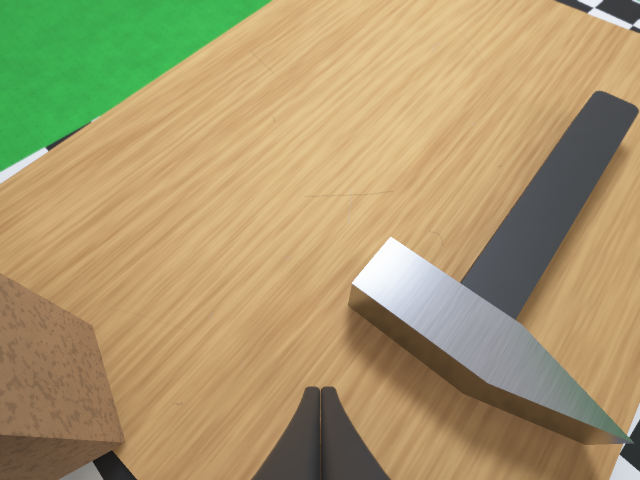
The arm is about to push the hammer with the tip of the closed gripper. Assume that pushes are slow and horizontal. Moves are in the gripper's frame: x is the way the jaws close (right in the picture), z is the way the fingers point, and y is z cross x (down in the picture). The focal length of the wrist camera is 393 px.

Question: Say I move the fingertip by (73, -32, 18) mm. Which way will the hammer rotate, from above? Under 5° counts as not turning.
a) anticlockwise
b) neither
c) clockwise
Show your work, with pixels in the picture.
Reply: The push goes from (320, 400) to (496, 305).
In the picture, it goes mostly right.
The center of mass is at (463, 318). Projected to the push's height, it's at (460, 321).
The push's line passes through the center of mass.
Pushing right, through the center of mass, slides it with almost no turn.
Answer: b

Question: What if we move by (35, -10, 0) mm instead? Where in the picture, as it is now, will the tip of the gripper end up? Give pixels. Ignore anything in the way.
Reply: (416, 372)

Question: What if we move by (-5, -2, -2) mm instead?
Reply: (306, 397)

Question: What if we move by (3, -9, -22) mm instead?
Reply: (328, 399)
